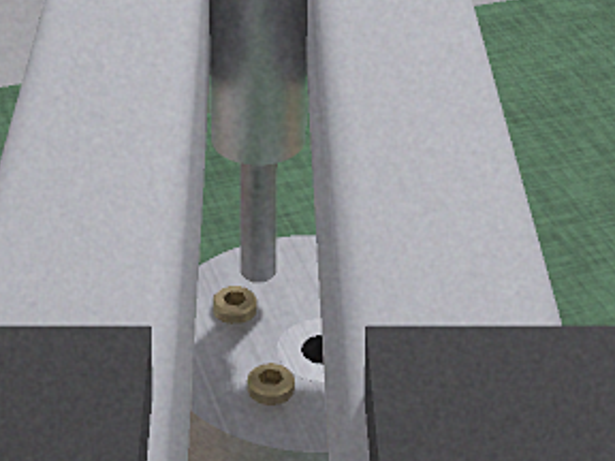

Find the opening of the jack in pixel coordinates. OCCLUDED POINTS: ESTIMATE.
[323, 349]
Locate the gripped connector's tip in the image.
[258, 275]
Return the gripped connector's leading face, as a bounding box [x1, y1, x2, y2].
[245, 267, 270, 283]
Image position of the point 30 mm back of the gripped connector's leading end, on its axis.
[258, 39]
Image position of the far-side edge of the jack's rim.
[322, 335]
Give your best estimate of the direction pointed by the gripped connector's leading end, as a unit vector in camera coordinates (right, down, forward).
[0.00, 0.91, 0.41]
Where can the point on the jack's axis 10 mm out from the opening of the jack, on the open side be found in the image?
[324, 274]
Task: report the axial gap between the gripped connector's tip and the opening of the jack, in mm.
3.6 mm
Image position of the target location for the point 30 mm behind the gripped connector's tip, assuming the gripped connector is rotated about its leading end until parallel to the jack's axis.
[258, 39]
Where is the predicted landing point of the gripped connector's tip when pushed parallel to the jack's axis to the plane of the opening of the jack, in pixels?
[258, 301]
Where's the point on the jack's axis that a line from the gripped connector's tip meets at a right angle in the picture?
[323, 323]
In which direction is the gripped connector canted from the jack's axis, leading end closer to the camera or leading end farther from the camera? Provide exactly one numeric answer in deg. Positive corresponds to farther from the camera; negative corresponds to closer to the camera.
0
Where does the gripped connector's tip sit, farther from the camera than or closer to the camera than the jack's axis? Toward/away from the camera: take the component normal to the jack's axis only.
farther
